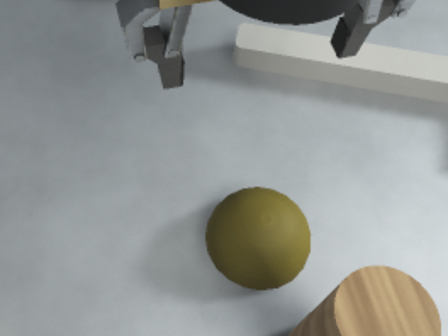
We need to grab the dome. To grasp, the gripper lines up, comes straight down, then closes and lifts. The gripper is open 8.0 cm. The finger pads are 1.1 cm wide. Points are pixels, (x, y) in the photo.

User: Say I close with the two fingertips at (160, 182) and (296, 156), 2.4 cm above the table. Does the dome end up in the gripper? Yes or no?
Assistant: No
